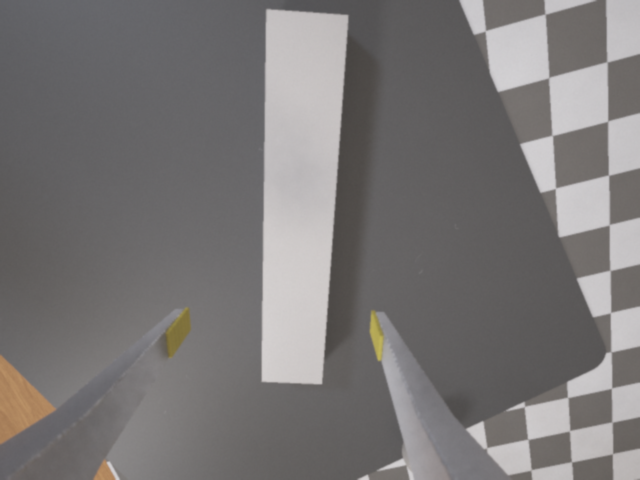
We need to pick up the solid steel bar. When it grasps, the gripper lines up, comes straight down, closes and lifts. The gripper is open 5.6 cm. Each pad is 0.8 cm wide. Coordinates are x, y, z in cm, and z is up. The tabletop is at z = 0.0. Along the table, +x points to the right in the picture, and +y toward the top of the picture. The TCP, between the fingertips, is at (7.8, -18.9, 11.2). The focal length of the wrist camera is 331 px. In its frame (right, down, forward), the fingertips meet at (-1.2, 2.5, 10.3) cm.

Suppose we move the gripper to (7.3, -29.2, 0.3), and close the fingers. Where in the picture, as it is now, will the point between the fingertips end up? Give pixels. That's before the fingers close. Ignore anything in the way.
(294, 371)

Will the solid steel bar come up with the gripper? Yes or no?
No
